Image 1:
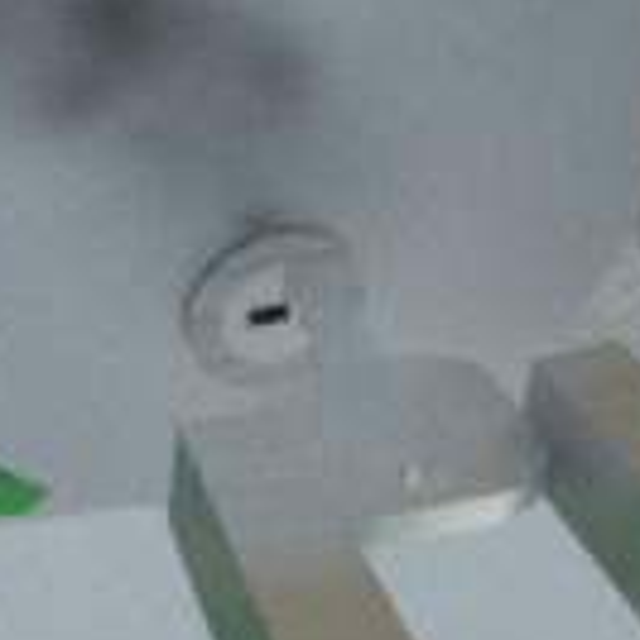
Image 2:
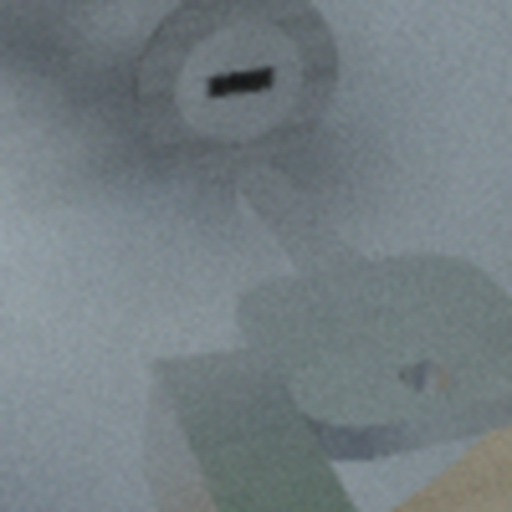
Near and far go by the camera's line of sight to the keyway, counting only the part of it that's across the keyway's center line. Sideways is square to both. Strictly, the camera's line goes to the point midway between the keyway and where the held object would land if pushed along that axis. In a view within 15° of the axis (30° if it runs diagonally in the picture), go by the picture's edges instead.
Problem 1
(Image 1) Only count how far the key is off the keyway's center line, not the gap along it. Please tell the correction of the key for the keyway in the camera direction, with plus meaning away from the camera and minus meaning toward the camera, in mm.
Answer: +6.7 mm
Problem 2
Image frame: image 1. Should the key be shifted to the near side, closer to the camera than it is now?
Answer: No
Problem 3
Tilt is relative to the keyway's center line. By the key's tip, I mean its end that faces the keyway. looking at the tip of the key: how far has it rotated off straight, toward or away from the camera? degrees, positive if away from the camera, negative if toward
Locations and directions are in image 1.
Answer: +2°
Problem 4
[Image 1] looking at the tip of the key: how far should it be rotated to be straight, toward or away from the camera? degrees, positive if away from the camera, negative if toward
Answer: -2°
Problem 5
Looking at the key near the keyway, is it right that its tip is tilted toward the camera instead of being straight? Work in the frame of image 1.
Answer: No
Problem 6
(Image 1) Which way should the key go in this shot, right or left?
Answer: It should go left.
